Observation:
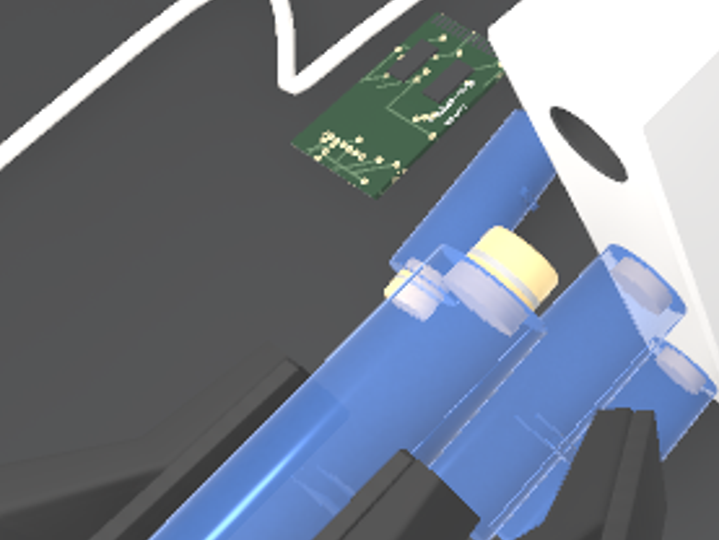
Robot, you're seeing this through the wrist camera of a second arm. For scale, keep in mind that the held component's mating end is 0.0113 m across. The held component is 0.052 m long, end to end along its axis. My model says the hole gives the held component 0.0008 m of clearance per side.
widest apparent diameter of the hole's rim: 98 px
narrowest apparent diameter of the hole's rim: 27 px
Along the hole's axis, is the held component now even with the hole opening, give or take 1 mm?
no
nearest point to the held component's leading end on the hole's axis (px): [506, 224]
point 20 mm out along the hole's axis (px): [475, 255]
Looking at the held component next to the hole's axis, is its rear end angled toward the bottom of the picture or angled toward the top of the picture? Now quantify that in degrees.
down, 2°
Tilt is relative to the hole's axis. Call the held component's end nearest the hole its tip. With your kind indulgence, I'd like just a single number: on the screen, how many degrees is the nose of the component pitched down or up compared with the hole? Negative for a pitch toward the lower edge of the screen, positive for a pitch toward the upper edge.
+2°
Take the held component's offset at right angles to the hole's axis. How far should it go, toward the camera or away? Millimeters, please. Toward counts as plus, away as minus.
+6.4 mm
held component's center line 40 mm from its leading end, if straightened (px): [272, 508]
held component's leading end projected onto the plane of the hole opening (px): [603, 177]
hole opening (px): [588, 145]
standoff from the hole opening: 14.7 mm
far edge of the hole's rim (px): [579, 154]
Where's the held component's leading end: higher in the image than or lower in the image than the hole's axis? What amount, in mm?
lower, 4.5 mm
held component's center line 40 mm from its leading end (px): [281, 518]
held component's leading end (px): [527, 253]
